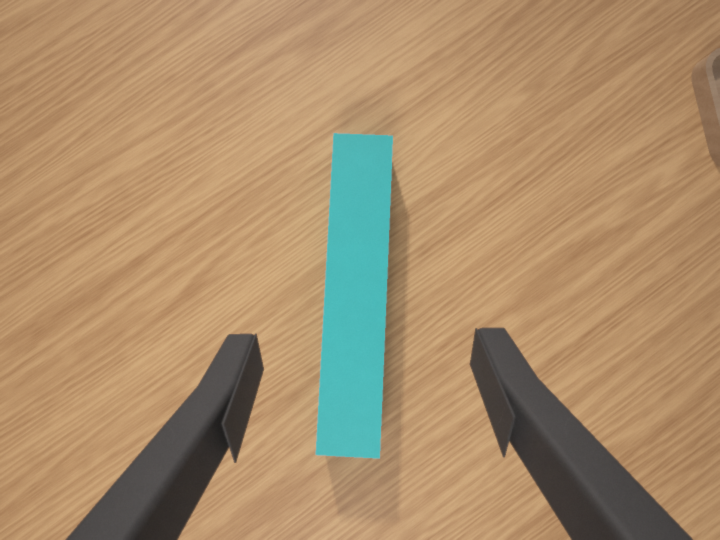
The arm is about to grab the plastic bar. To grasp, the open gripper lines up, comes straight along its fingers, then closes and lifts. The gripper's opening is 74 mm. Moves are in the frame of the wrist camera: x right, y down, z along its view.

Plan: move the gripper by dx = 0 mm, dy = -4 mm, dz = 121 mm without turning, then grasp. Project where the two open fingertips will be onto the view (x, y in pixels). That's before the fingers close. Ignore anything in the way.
(307, 307) and (417, 304)

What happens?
It's held firmly, and lifts cleanly.

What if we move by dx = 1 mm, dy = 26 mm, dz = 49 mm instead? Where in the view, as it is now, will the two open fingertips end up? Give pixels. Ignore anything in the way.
(289, 383) and (443, 379)

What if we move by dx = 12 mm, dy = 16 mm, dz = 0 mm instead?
(294, 397) and (506, 392)
